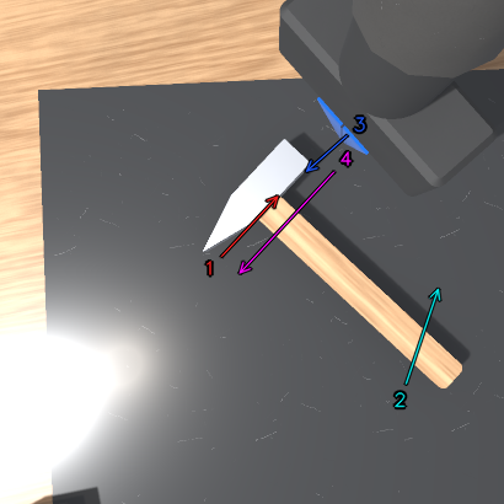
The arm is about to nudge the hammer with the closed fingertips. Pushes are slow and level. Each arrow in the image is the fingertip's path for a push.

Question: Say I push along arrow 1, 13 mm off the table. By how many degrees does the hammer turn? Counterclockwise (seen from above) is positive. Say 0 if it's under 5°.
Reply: 0
